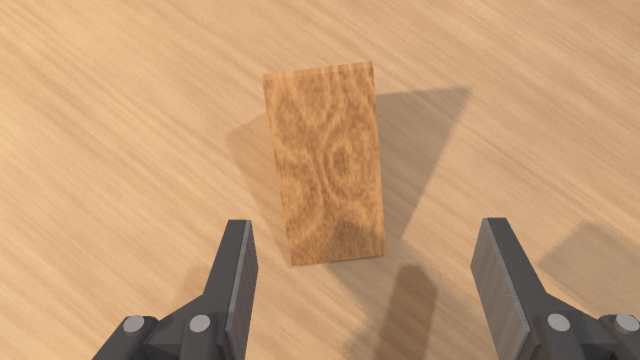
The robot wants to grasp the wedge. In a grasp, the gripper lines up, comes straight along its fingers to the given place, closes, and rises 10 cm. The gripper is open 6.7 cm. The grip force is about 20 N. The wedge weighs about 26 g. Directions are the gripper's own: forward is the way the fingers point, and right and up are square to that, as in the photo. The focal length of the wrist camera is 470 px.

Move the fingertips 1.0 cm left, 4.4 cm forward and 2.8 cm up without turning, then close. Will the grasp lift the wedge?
Yes

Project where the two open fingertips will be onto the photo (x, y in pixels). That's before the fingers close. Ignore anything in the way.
(231, 94) and (428, 91)
